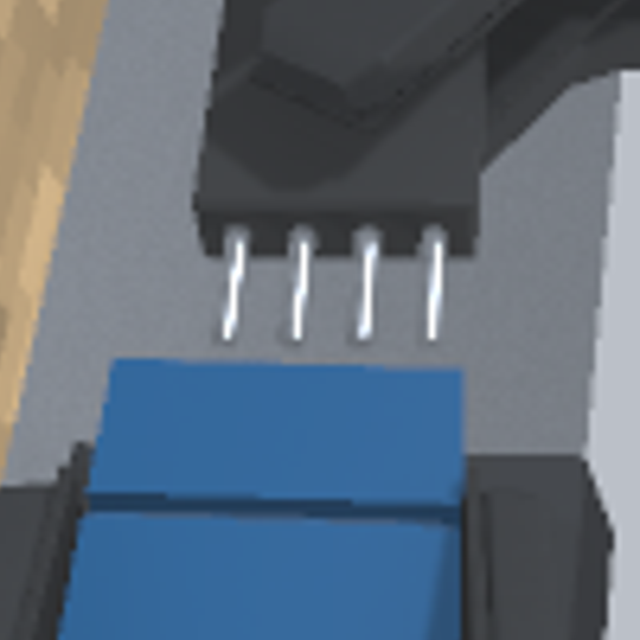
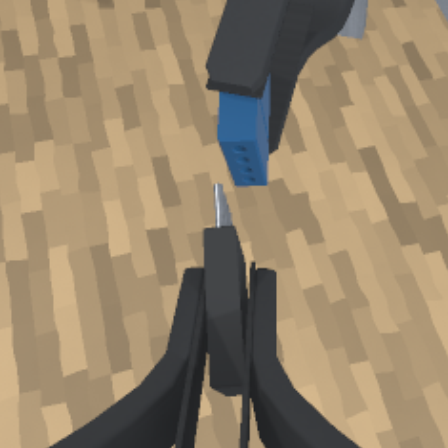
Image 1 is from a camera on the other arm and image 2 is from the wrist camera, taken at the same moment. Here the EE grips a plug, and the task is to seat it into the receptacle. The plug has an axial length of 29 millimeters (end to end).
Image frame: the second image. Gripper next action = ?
Swing the plug's tail end 6 degrees to the left, pivoting on its leading end. Turn it 3 degrees anticlockwise, as seen from its tail end. Move the plug 3.1 mm to the right and 0.5 mm further from the camera. Then push it straight in.
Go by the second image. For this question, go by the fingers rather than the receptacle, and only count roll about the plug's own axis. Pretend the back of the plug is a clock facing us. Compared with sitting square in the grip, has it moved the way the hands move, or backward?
It has moved backward, 4°.
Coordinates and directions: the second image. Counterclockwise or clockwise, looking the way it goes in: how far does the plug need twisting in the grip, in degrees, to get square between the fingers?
clockwise, 4 degrees
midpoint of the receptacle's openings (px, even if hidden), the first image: [291, 399]
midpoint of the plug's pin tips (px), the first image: [325, 343]
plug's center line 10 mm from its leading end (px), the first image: [339, 196]
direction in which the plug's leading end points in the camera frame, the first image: [-0.06, 0.83, -0.56]
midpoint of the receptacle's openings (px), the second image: [244, 165]
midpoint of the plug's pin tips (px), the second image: [223, 200]
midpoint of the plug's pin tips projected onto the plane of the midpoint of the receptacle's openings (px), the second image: [224, 162]
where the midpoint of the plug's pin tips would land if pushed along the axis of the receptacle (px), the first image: [316, 440]
